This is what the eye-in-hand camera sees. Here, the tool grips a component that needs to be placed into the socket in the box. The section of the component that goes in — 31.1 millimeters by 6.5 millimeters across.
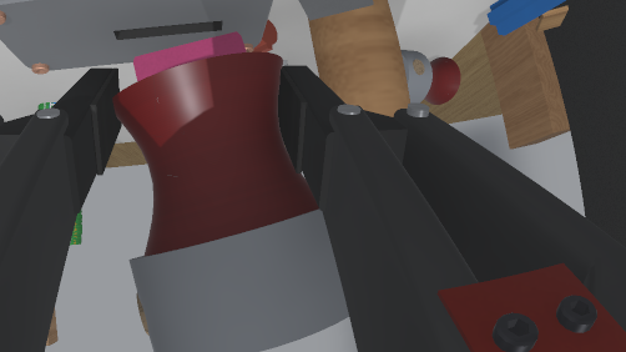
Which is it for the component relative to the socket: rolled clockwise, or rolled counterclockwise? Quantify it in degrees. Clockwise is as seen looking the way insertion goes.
0 degrees
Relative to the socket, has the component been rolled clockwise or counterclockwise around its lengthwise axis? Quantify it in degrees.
0 degrees
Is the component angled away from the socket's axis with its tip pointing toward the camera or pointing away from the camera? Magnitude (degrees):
0 degrees
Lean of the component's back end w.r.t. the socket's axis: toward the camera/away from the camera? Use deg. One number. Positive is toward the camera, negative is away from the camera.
0
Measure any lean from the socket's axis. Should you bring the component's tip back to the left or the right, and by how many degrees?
The right, 10°
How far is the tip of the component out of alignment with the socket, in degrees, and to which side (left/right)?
10 degrees, left
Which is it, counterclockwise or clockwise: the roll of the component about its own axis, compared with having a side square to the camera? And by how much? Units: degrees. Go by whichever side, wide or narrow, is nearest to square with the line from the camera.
4 degrees clockwise
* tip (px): [186, 48]
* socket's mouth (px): [168, 30]
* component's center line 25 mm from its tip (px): [209, 131]
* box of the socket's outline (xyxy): [113, 20, 222, 40]
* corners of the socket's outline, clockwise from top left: [113, 31], [222, 20], [221, 30], [117, 40]
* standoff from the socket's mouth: 6.1 mm
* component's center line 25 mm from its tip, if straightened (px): [194, 134]
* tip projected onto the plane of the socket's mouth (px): [184, 28]
